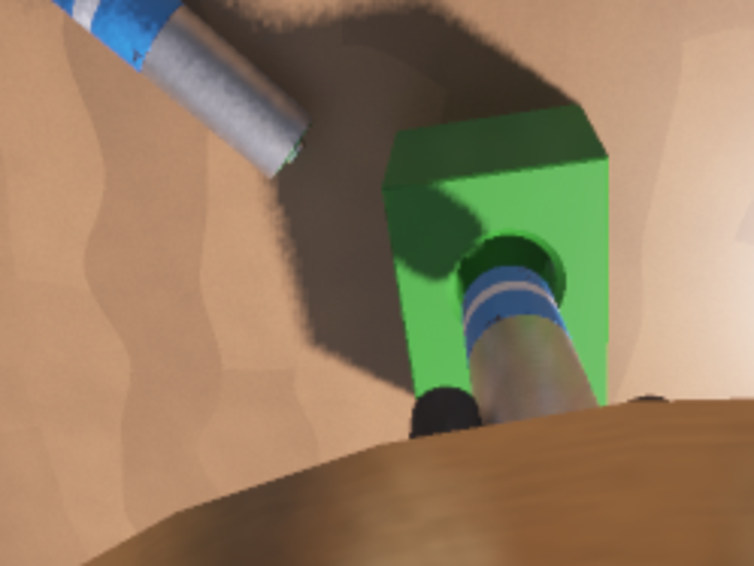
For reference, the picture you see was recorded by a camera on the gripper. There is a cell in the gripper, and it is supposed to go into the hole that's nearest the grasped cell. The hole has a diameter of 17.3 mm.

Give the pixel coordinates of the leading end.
(506, 309)

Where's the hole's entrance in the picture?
(505, 287)

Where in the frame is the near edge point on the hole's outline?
(500, 238)

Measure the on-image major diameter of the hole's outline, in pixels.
103

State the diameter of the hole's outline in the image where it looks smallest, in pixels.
94

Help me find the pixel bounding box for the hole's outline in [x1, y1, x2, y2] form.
[455, 237, 557, 333]

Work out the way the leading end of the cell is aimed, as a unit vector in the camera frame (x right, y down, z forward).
[0.03, -0.53, 0.85]

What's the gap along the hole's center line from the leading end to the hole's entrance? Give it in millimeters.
12.2 mm

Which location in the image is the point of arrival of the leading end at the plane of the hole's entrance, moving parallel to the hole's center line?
(503, 278)

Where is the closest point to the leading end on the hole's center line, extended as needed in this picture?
(509, 318)

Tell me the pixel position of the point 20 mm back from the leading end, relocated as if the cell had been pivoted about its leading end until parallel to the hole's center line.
(513, 373)

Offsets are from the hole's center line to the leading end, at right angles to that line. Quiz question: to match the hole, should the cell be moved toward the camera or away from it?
Away from it

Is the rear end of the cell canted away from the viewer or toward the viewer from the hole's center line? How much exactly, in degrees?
4° toward

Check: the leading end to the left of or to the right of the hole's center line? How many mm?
0.2 mm left

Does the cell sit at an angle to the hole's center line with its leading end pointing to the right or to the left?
left
